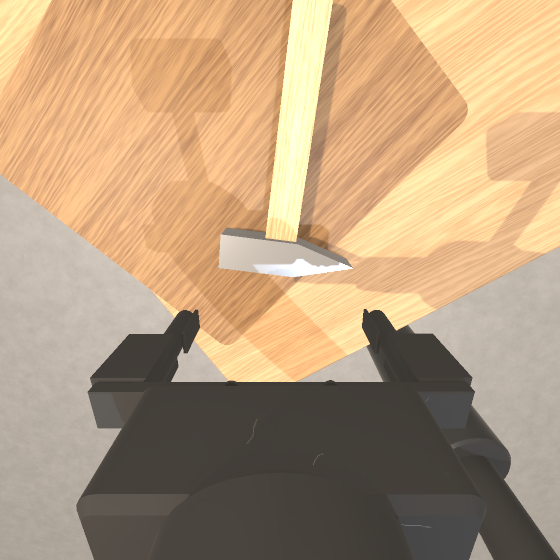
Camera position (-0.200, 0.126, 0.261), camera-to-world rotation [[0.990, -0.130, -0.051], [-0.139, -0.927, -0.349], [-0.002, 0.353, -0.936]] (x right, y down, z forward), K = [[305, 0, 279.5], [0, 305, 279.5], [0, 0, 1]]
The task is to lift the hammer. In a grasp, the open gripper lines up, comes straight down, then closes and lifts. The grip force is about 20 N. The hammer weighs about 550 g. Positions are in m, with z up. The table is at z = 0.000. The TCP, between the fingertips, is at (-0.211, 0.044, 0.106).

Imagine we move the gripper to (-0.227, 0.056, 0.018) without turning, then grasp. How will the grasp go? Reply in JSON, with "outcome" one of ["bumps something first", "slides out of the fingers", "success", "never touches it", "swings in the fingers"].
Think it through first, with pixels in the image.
Open fingertips: (203, 258) and (315, 258)
Their height above the table: 0.018 m
Way in: a finger hits the hammer at (317, 255).
Answer: {"outcome": "bumps something first"}
